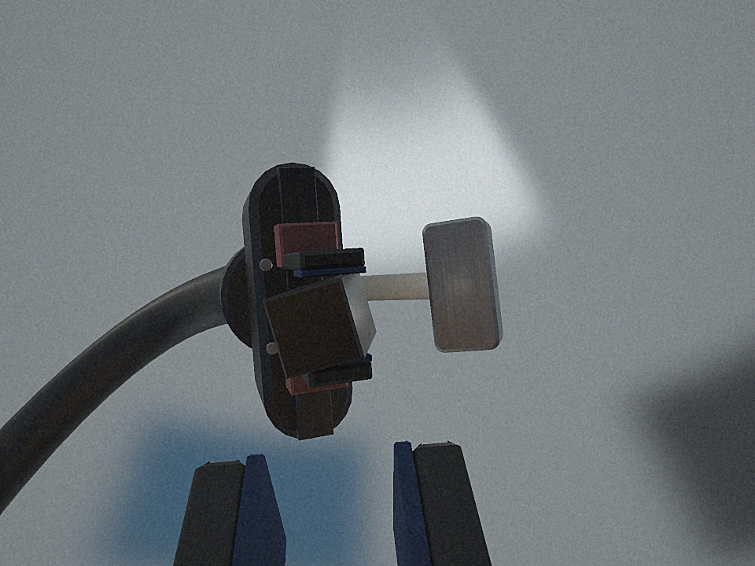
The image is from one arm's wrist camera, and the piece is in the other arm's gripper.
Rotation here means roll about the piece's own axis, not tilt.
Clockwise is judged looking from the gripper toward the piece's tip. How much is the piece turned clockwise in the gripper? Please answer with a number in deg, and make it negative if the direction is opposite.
12
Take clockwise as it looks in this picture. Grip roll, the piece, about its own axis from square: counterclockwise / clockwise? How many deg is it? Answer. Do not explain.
12° counterclockwise
